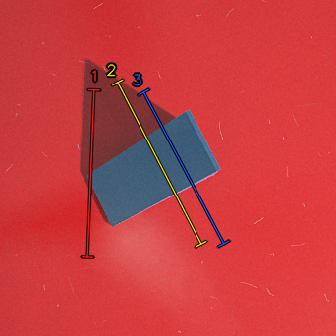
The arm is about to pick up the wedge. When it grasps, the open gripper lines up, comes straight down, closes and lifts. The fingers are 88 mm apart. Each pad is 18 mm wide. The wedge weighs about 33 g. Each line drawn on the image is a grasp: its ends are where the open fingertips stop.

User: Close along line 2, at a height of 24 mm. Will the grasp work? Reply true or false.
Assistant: true
